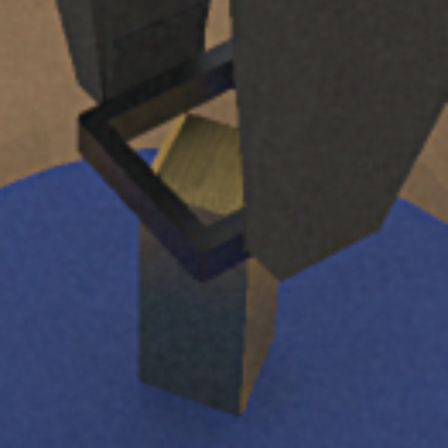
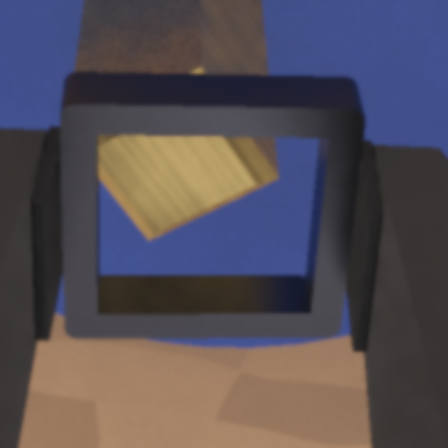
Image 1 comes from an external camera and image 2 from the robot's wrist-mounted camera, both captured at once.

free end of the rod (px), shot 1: (214, 155)
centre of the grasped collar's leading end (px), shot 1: (219, 170)
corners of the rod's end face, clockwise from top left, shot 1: (187, 112), (271, 137), (242, 200), (156, 173)
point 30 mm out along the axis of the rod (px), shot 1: (219, 9)
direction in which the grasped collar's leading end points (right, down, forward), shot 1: [0.02, 0.82, 0.58]
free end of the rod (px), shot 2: (174, 167)
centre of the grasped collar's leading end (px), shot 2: (207, 192)
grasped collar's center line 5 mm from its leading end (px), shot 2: (208, 218)
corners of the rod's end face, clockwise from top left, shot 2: (89, 151), (195, 97), (256, 184), (154, 233)
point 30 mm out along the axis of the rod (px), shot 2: (171, 353)
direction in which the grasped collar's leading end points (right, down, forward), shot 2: [-0.09, -0.53, 0.84]
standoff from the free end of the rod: 1.6 mm
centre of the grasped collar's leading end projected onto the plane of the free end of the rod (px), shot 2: (207, 183)
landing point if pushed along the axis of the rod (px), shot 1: (218, 177)
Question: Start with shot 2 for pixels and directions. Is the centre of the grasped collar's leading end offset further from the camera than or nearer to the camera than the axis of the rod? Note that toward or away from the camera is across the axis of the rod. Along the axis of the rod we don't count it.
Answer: further
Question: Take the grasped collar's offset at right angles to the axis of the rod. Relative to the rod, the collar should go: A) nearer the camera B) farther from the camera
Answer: A
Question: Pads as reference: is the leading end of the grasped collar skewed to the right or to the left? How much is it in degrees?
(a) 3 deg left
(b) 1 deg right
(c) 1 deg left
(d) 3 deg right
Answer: a
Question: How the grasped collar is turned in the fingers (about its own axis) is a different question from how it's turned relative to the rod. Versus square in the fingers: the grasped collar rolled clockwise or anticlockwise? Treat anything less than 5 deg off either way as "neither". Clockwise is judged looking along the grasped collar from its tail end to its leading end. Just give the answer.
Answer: neither
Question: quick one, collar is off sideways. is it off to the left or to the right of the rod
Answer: to the right
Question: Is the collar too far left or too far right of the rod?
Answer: right
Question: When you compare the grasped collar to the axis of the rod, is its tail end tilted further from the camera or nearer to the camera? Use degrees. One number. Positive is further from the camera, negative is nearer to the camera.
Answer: -1
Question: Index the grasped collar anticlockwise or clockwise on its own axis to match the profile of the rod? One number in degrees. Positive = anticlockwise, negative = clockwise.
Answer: 33
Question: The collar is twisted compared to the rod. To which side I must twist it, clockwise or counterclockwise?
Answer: Counterclockwise
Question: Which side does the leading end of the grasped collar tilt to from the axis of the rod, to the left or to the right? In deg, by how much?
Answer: 1 deg left
